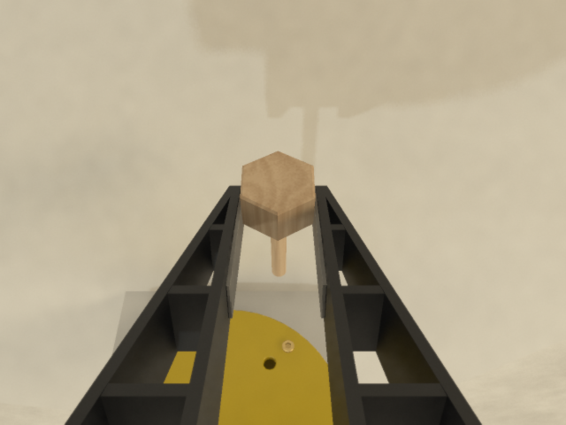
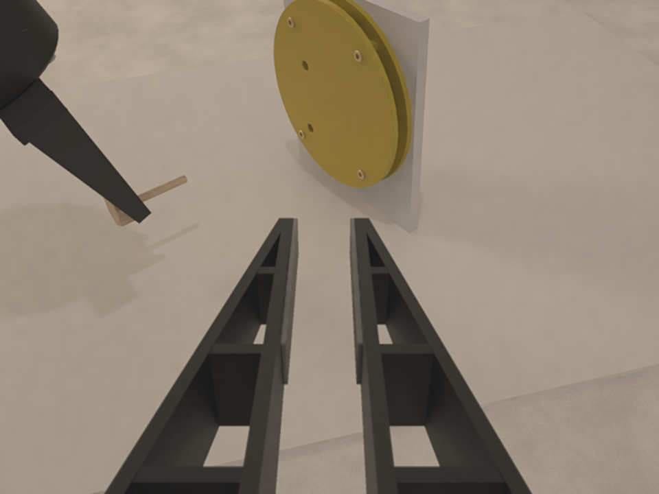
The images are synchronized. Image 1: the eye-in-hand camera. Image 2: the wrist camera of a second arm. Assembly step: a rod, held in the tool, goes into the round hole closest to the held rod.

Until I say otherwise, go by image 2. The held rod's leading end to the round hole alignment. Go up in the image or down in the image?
down
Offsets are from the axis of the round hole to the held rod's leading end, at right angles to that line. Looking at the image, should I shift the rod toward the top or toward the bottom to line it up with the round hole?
Shift it toward the bottom of the image.
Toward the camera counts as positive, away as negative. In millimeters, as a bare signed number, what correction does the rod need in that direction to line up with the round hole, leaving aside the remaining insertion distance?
3.4
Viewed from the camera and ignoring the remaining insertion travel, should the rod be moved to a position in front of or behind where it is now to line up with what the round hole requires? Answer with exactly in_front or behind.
in_front
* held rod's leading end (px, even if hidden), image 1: (279, 271)
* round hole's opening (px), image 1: (269, 362)
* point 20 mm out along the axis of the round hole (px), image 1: (268, 344)
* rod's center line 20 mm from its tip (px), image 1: (278, 231)
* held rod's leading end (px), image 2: (185, 178)
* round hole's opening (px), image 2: (310, 128)
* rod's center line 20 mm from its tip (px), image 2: (149, 194)
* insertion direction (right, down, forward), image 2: [0.79, -0.45, 0.42]
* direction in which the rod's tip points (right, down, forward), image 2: [0.79, -0.45, 0.42]
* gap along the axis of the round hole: 74.9 mm
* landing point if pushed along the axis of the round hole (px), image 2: (305, 125)
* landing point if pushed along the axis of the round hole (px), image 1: (280, 363)
